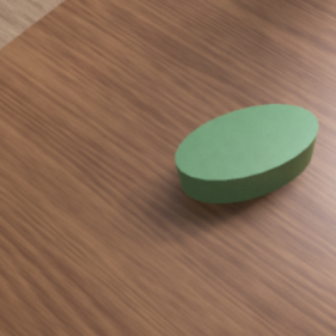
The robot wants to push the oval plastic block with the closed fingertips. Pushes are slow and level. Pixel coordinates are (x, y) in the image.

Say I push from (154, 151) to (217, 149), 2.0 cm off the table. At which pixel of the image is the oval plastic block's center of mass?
(247, 154)

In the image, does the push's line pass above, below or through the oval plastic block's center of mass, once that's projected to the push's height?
Through it

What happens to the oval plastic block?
It slides along with almost no turn.
